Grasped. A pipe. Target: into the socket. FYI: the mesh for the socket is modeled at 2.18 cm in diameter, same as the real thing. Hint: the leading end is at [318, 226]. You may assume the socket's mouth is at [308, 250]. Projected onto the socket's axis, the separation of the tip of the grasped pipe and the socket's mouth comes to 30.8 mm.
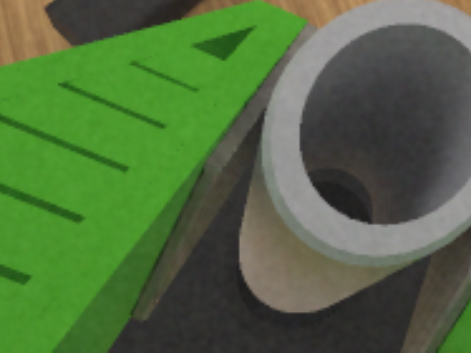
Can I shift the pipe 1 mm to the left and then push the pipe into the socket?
Not yet. That move goes the wrong way. Move the pipe 1 mm to the right. Then push it straight in.
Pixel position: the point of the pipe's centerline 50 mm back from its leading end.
[367, 161]
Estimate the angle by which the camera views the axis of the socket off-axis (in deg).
6°
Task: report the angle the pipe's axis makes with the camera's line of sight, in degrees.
7°
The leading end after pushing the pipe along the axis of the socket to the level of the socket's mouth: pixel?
[301, 247]
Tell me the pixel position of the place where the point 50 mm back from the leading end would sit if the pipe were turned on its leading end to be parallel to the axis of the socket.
[364, 166]
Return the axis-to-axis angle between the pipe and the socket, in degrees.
1°
